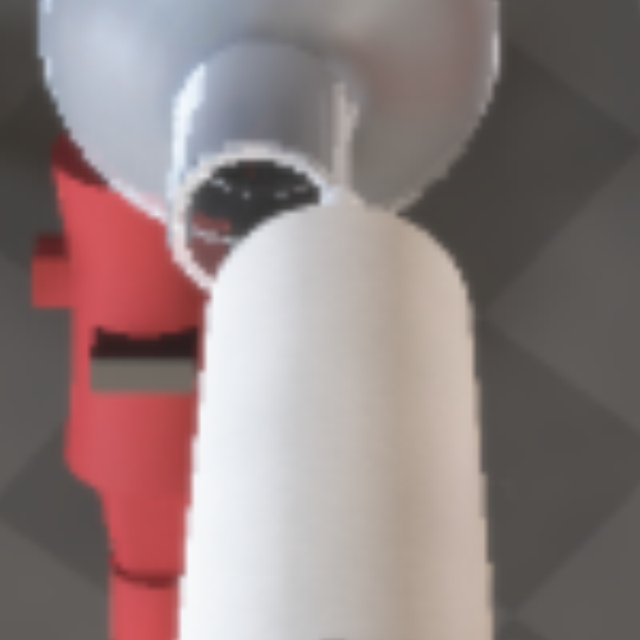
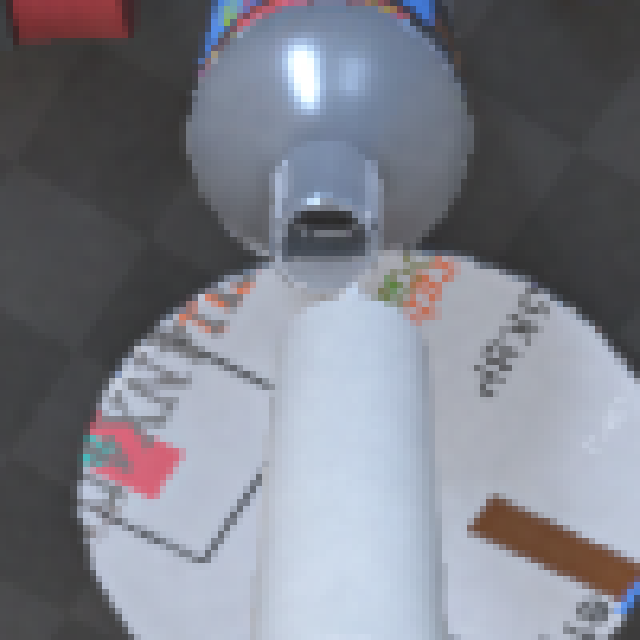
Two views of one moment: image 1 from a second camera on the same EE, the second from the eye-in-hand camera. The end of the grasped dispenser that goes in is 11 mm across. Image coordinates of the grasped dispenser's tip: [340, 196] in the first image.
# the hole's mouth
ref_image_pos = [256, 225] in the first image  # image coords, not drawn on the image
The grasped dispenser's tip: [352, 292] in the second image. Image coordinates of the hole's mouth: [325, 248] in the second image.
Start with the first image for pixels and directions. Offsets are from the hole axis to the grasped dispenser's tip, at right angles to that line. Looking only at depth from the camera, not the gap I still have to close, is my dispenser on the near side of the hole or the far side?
It's on the near side.

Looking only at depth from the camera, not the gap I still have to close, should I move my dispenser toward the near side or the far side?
Toward the far side.

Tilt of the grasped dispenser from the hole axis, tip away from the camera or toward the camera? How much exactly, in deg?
0.0°
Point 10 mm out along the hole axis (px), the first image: [252, 286]
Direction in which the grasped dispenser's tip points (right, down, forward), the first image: [0.05, -0.34, 0.94]
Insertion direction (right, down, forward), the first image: [0.05, -0.34, 0.94]
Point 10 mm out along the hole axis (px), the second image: [323, 282]
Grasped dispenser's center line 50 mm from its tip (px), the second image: [350, 501]
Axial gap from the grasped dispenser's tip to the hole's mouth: 0.0 cm
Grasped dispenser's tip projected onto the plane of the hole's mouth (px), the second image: [352, 291]
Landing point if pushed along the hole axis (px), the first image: [340, 194]
